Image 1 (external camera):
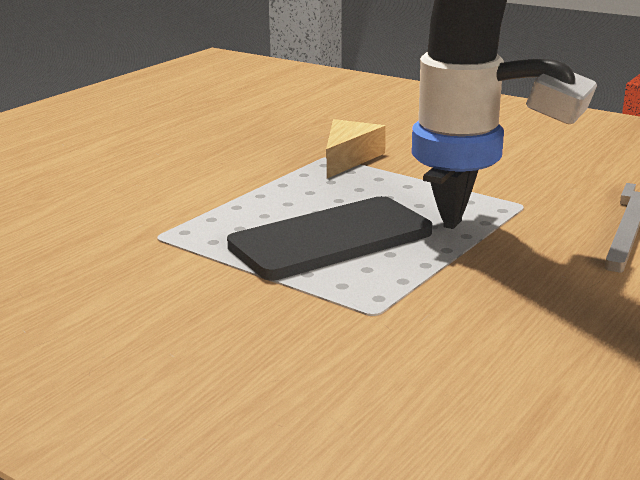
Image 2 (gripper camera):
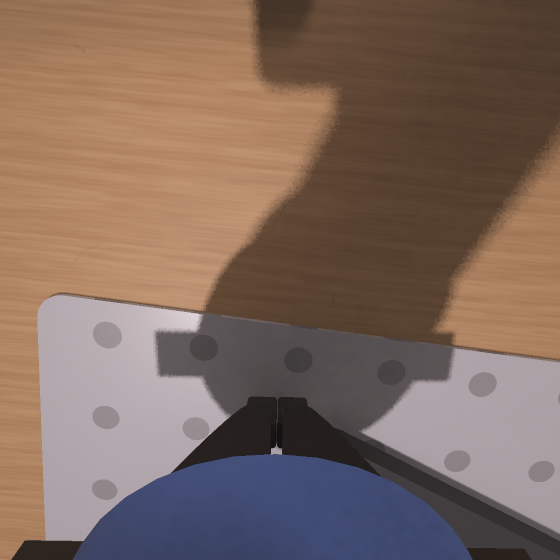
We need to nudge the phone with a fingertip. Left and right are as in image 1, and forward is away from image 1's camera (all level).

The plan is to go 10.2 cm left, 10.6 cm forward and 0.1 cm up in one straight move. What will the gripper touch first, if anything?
The phone
